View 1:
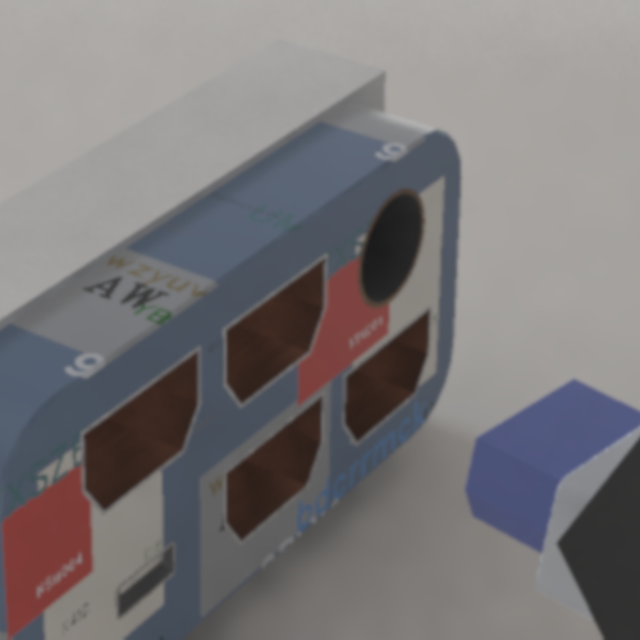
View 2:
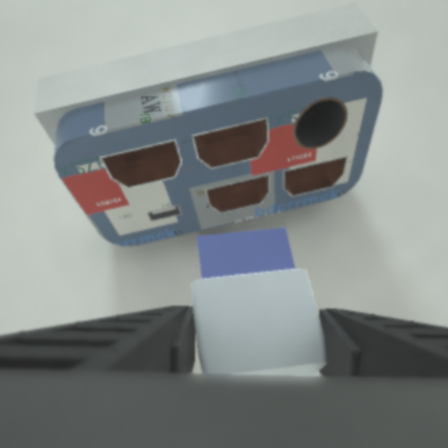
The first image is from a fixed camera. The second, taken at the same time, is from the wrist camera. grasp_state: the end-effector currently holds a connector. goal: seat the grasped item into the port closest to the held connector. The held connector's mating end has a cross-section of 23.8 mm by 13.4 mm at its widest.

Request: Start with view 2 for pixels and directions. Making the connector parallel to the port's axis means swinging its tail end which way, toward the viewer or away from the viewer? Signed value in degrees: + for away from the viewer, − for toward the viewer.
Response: -4

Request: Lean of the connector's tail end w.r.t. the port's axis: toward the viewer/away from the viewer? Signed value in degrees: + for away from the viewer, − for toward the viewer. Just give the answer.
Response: 4

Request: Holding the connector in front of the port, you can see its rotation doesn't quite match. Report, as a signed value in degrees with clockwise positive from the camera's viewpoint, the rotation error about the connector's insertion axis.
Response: +7 degrees

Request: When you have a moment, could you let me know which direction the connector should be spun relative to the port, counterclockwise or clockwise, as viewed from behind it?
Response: Counterclockwise

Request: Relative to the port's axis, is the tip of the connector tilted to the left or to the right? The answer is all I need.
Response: right

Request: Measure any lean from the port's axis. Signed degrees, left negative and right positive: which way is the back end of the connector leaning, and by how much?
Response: -4°
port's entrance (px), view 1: [276, 335]
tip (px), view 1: [515, 450]
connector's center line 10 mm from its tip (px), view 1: [579, 483]
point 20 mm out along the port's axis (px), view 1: [395, 379]
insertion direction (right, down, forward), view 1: [-0.83, -0.25, 0.49]
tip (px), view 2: [240, 245]
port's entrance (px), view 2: [232, 145]
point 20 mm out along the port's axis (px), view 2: [244, 186]
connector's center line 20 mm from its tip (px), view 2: [251, 310]
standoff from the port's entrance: 42 mm
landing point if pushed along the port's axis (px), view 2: [214, 148]
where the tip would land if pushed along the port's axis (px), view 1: [250, 350]
